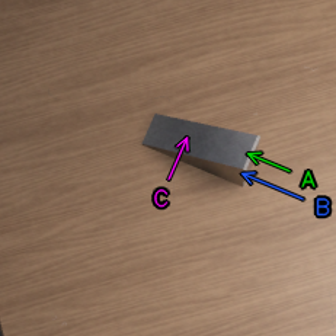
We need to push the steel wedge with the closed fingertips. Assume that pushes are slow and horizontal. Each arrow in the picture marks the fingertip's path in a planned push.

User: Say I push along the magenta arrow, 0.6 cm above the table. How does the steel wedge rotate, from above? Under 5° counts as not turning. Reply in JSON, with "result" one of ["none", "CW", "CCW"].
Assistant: {"result": "CW"}
